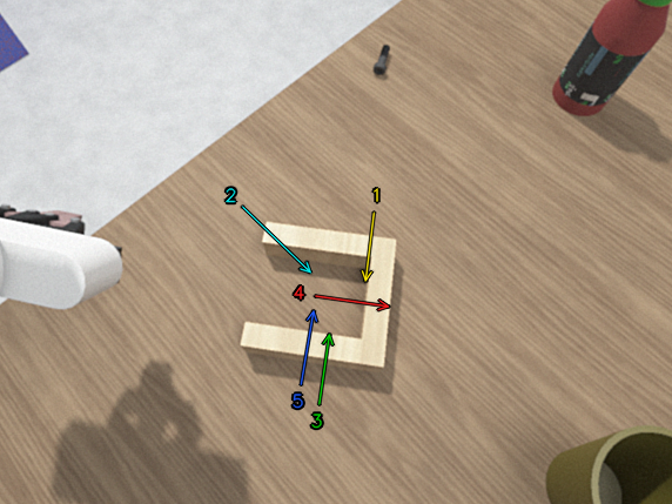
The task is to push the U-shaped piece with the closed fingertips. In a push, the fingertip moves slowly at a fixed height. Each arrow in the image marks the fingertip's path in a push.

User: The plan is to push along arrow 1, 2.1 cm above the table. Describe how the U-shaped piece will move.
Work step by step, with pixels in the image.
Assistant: The push goes from (374, 212) to (365, 280).
In the image, it goes mostly down.
The center of mass is at (334, 297).
The push's line passes right of the center of mass.
Pushing down, right of the center of mass, turns it clockwise.
Answer: It slides, and turns clockwise by about 10° (seen from above).
